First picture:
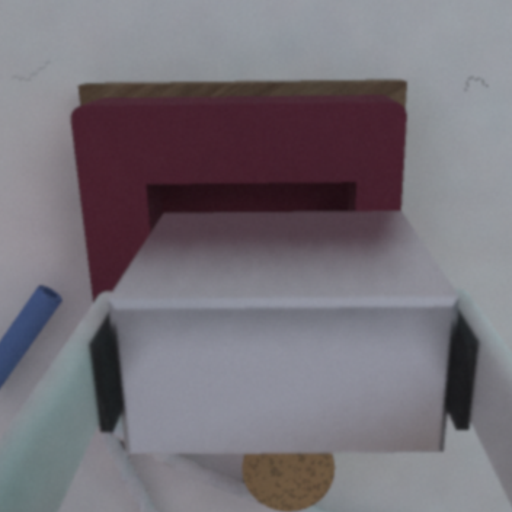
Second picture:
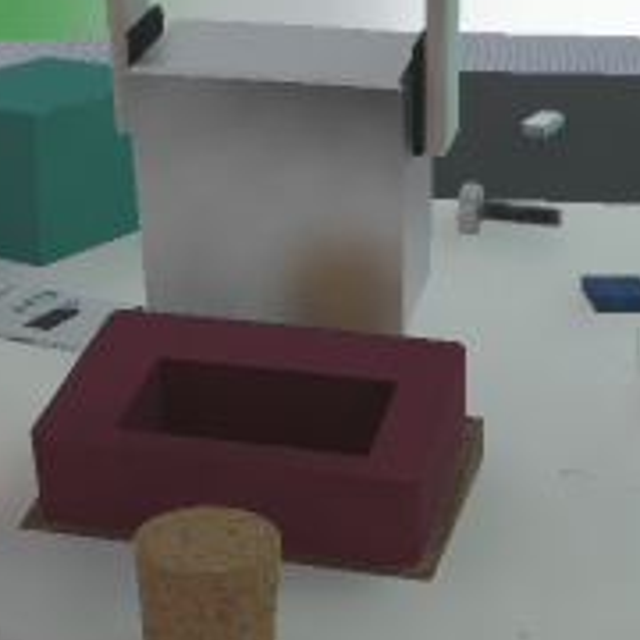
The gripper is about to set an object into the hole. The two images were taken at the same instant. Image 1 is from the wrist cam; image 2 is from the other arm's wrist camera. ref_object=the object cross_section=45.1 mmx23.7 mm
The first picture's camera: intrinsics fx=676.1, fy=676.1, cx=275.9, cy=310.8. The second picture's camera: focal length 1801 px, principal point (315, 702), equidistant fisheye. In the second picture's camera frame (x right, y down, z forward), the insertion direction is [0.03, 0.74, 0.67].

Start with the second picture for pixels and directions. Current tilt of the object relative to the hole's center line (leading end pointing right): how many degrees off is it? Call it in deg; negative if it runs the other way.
0
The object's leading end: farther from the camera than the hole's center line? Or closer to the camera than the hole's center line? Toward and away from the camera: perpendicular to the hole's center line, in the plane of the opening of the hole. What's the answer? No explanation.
closer
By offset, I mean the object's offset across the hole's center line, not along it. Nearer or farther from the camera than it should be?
nearer
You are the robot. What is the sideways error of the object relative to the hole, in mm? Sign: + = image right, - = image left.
+6.8 mm
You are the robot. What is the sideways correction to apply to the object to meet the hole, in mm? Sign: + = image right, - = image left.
-6.8 mm
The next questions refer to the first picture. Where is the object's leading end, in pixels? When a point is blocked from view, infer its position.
(282, 269)
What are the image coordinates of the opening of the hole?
(252, 238)
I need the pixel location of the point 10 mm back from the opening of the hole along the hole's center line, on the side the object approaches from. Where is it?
(250, 251)
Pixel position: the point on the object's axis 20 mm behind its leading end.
(283, 307)
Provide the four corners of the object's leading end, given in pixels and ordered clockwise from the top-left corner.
(170, 216), (395, 214), (389, 319), (177, 320)
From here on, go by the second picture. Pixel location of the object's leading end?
(291, 294)
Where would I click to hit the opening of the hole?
(258, 404)
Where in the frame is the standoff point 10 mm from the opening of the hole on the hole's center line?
(255, 357)
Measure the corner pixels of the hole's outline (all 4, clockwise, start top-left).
(158, 356), (398, 382), (367, 457), (114, 428)
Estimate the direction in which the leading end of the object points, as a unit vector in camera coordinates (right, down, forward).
[0.03, 0.74, 0.67]
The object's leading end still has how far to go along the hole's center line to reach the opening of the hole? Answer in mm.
23.5 mm
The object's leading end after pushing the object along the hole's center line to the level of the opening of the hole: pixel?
(295, 407)
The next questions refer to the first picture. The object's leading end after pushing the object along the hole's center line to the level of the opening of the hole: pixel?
(282, 236)
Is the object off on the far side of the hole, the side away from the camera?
No
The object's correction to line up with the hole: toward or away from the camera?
Away
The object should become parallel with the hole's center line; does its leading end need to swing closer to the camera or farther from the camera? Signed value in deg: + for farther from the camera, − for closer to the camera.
0
